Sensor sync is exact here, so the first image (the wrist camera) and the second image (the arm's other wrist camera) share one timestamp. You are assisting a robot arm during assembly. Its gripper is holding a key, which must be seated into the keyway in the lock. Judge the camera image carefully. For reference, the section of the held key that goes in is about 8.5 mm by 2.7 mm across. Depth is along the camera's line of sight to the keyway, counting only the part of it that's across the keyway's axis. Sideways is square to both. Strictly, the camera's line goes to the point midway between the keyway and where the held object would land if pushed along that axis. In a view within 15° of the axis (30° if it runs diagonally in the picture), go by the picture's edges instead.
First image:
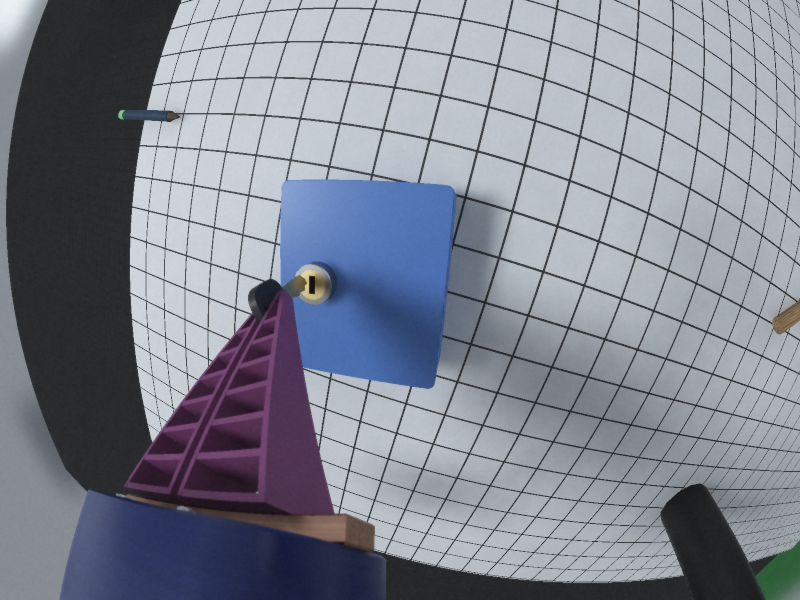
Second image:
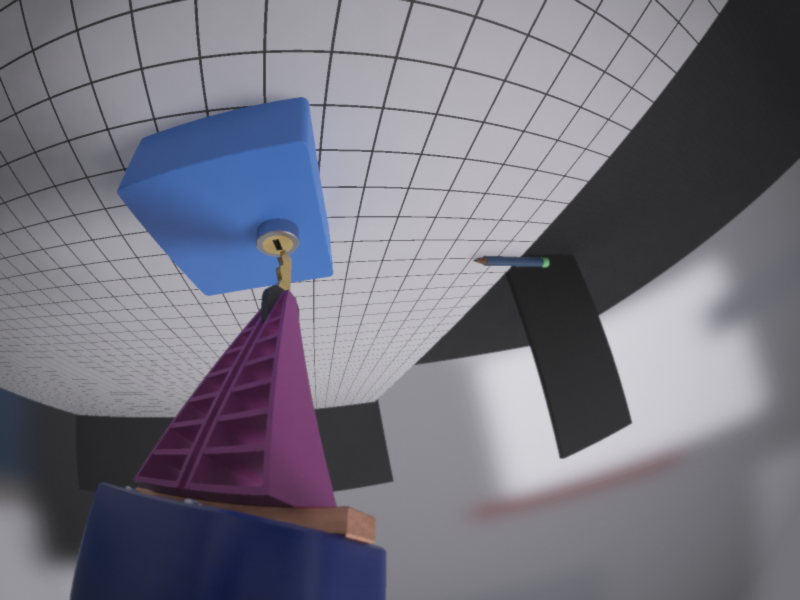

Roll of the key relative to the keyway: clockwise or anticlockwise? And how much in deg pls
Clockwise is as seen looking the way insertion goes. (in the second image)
Anticlockwise, 26°

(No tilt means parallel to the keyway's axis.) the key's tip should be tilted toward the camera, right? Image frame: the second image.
yes

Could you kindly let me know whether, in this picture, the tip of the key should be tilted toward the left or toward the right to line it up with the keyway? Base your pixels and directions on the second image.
The tip should be tilted toward the left.

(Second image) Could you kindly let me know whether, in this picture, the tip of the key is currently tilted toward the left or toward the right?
The tip is tilted toward the right.

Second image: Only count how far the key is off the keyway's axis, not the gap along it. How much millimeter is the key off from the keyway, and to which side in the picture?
3 mm to the right

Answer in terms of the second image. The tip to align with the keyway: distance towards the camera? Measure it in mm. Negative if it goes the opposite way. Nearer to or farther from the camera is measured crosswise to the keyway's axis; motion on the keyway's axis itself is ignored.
1
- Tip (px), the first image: [303, 282]
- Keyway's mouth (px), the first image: [311, 284]
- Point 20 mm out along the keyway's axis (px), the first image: [292, 295]
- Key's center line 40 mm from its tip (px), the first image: [261, 315]
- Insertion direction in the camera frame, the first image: [0.19, -0.26, 0.95]
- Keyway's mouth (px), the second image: [277, 244]
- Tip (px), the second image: [284, 252]
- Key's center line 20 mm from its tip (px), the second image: [281, 288]
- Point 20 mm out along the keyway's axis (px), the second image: [277, 282]
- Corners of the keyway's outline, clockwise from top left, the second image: [271, 239], [278, 238], [283, 249], [276, 250]
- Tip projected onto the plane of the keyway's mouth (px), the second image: [284, 246]
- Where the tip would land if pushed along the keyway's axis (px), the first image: [306, 280]

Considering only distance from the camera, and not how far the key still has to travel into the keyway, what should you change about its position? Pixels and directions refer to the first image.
Move it closer to the camera

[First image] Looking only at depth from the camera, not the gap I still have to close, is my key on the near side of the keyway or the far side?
It's on the far side.

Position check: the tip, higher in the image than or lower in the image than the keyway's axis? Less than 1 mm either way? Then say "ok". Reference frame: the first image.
Higher

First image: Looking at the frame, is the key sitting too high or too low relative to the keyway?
Too high
